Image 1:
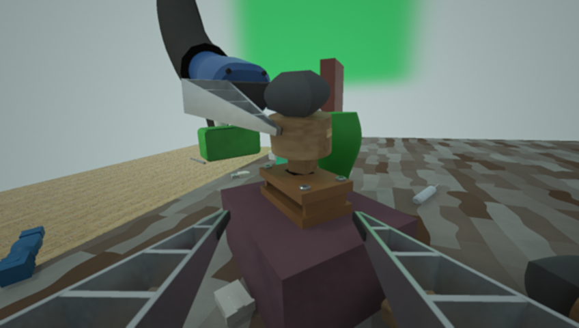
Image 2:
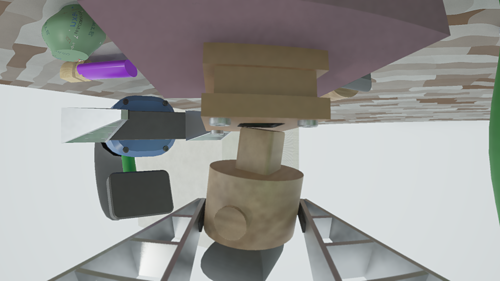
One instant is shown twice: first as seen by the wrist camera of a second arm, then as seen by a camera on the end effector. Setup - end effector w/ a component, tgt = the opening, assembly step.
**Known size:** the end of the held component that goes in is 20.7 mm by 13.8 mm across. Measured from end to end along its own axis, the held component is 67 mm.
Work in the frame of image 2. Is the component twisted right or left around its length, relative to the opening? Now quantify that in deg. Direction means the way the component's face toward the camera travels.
27° left
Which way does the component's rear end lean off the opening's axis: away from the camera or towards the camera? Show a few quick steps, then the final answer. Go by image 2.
If it were straight, the component would be seen about 86° from end-on
It's seen about 91° from end-on
Its rear end leans 91 - 86 = 5° away from the camera, so its tip points towards the camera
Final answer: away
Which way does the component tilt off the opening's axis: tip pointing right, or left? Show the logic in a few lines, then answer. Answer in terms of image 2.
Tip at [263, 129]
50 mm back along its center line: [246, 248]
If it were straight, that would be at [262, 254]
The difference has a component of 15.4 px left
At about 2.44 px/mm, that's 15.4 / 2.44 = 6.3 mm
Its rear end leans asin(6.3 / 50) = 7° that way, so its tip points right
Final answer: right
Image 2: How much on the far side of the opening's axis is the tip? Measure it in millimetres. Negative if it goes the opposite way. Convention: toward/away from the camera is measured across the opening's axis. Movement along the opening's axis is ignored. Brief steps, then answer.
Image 2: tip at [263, 129], opening at [259, 125]
Image 1: tip at [301, 169], opening at [298, 171]
Let g be the gap along the axis, d the offset away from image 2's camera, and s the offset to the right in image 2
s ≈ 1.6 mm
In image 2 it looks 1.6 mm out along the axis: 1.0 g + 0.08 d = 1.6
In image 1 it looks 2.5 mm across the axis (right is positive): 0.65 d + 0.76 s = 2.5
Solving: g = 1.4 mm, d = 2.0 mm
Final answer: 2.0
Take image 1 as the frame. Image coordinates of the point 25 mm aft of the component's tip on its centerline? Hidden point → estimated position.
[299, 136]
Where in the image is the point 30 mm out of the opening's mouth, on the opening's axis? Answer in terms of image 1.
[297, 130]
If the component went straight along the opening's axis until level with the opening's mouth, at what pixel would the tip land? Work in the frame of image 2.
[263, 125]
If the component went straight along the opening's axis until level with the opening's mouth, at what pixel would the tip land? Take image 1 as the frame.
[301, 171]
